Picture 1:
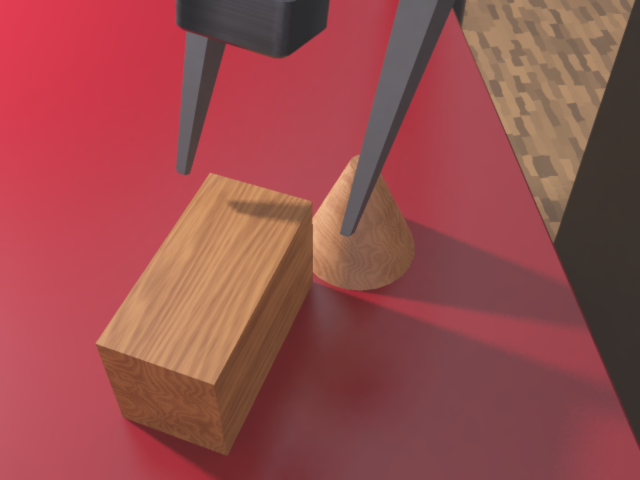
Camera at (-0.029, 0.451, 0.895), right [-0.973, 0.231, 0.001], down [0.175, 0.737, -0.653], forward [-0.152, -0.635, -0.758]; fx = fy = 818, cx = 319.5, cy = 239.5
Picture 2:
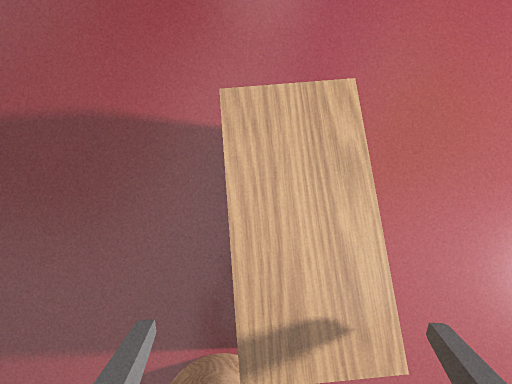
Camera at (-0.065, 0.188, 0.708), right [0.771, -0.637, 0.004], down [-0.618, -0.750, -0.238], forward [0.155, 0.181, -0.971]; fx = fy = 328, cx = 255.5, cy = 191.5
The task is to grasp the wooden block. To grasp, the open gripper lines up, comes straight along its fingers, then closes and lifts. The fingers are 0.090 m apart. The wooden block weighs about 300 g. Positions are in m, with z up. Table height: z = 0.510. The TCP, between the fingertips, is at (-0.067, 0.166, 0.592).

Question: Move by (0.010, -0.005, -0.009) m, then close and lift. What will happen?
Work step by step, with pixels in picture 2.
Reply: Open fingertips: (192, 313) and (441, 315)
Their height above the table: 0.073 m
Way in: clear.
Between the pads: nothing. They close 0.002 m short of it.
Answer: The fingers miss it, and close on air.

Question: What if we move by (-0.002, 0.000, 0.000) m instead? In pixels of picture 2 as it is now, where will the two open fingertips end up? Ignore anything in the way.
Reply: (149, 330) and (422, 333)

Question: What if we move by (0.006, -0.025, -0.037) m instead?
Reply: (225, 349) and (434, 352)

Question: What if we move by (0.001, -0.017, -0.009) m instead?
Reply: (192, 359) and (449, 362)
